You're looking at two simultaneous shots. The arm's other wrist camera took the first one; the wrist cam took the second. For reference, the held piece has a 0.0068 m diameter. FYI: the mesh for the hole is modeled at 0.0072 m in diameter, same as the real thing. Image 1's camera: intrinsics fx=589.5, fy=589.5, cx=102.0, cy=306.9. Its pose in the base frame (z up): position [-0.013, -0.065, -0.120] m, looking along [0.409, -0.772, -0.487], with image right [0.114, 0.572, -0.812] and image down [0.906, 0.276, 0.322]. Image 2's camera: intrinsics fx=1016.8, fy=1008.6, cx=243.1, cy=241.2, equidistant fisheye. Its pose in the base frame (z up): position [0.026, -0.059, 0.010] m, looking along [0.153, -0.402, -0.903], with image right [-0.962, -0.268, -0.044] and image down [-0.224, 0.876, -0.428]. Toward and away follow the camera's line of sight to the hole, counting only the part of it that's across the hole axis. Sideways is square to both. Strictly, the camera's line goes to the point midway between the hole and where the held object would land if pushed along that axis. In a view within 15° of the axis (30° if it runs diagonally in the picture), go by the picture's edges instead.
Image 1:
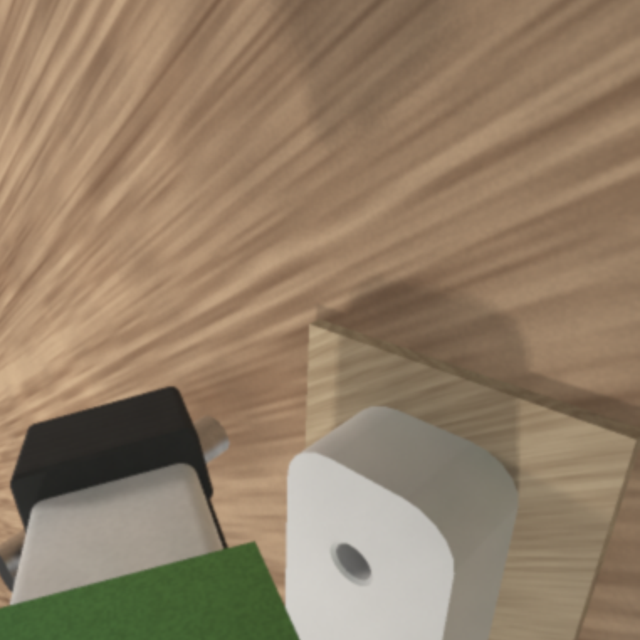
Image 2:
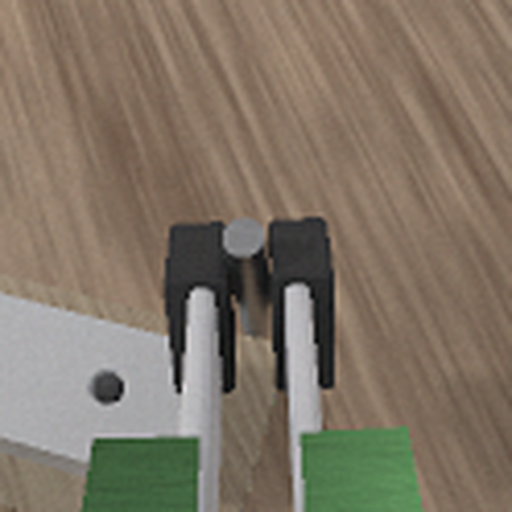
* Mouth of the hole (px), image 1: (350, 563)
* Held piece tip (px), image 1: (213, 433)
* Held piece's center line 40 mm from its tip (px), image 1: (12, 566)
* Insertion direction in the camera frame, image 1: [0.81, -0.32, 0.49]
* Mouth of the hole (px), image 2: (107, 387)
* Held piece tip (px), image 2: (258, 321)
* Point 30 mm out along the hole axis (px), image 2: (80, 340)
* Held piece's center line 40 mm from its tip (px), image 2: (243, 240)
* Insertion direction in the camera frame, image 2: [0.04, 0.43, 0.90]
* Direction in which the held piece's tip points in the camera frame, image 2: [0.07, 0.40, 0.91]
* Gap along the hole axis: 17.0 mm
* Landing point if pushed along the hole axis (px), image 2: (260, 349)
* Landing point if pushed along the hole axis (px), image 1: (279, 394)
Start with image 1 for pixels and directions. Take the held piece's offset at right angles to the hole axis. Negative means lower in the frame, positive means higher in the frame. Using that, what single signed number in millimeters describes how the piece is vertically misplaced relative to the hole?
+30.2 mm
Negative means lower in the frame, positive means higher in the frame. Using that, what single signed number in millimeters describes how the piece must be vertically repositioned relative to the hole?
-30.2 mm
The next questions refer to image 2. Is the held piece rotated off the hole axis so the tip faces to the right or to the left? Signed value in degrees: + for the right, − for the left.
2.0
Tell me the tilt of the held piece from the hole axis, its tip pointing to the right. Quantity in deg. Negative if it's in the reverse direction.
2.0
